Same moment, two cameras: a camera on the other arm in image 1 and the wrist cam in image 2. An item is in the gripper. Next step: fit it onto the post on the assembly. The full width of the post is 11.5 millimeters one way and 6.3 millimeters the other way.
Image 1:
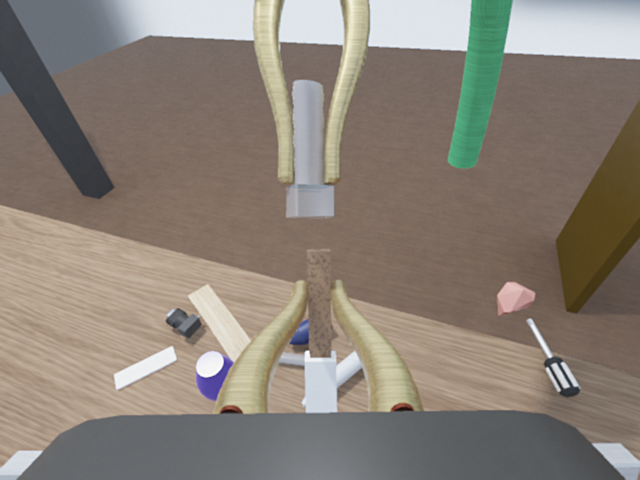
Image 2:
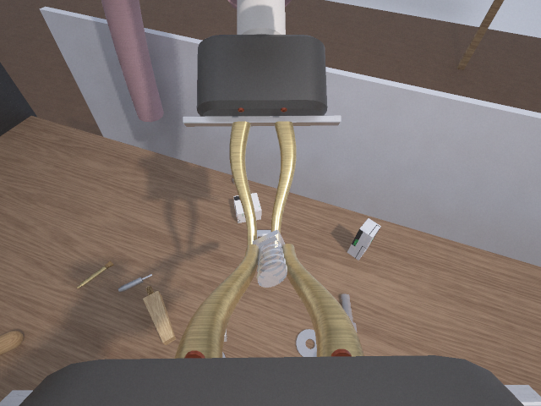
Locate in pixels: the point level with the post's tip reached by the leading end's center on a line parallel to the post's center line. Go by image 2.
[269, 242]
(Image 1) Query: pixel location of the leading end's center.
[310, 217]
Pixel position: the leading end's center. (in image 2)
[269, 244]
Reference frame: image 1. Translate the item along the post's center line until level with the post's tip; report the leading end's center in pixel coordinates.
[311, 251]
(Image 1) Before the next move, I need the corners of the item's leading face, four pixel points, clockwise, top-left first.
[286, 218], [296, 216], [335, 216], [322, 218]
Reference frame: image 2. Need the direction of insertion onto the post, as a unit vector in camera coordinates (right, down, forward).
[-0.02, 0.04, 1.00]
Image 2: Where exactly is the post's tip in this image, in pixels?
[264, 246]
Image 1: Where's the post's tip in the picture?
[318, 250]
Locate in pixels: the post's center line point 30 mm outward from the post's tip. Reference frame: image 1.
[317, 189]
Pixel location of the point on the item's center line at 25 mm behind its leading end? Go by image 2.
[270, 254]
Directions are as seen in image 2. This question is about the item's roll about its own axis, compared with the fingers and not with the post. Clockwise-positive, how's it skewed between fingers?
-25°
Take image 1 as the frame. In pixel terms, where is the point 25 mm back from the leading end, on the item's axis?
[309, 165]
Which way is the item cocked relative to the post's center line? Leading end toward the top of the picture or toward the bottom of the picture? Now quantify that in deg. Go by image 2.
8° up
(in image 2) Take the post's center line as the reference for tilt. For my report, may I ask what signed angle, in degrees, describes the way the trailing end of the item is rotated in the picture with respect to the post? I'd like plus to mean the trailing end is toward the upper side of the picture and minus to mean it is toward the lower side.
-8°
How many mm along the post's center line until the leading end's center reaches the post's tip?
16.6 mm
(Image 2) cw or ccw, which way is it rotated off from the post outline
ccw
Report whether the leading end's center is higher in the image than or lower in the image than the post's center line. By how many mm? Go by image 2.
2.8 mm higher
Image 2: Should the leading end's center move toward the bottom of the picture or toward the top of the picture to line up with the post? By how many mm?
2.8 mm down
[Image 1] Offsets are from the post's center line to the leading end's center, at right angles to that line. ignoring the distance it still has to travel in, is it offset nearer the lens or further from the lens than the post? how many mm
nearer the lens, 2.7 mm
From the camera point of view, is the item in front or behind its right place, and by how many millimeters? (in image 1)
In front, 2.7 mm
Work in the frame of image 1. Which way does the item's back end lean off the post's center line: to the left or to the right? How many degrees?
0°
